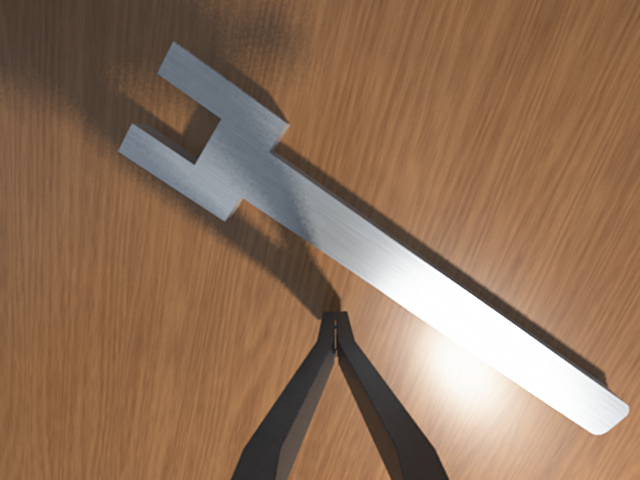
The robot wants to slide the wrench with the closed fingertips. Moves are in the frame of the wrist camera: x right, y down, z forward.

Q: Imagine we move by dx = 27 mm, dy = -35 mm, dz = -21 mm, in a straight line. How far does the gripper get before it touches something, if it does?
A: About 21 mm

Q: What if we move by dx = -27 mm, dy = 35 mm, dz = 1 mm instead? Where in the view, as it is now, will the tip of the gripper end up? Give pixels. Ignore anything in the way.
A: (278, 395)

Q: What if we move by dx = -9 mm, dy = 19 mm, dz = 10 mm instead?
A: (317, 354)

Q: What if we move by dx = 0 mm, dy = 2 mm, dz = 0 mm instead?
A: (335, 326)

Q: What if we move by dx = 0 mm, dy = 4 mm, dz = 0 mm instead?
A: (335, 331)
